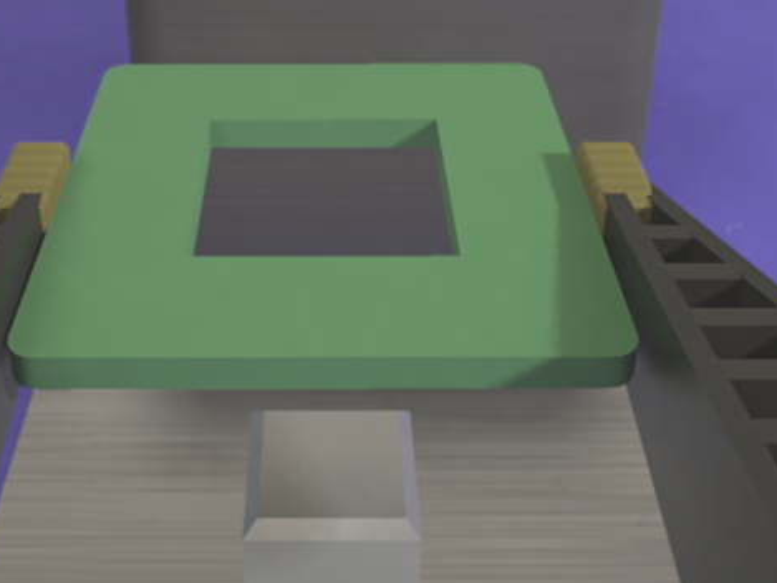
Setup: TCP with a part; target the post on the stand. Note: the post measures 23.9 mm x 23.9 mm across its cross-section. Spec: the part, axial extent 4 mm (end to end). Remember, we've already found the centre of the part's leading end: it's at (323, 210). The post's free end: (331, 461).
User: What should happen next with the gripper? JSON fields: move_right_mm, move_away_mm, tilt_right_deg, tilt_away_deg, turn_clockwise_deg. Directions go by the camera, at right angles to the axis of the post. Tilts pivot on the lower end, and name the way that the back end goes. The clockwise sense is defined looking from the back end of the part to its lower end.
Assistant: {"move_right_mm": 1.2, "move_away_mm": 2.0, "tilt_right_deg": 0, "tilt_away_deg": 0, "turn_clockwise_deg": 0}
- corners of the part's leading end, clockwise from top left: (110, 90), (535, 89), (640, 390), (5, 391)
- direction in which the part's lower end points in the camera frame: [0.00, 0.91, 0.42]
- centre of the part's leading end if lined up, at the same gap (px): (332, 201)
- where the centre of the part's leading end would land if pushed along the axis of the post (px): (323, 472)
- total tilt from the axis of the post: 0°
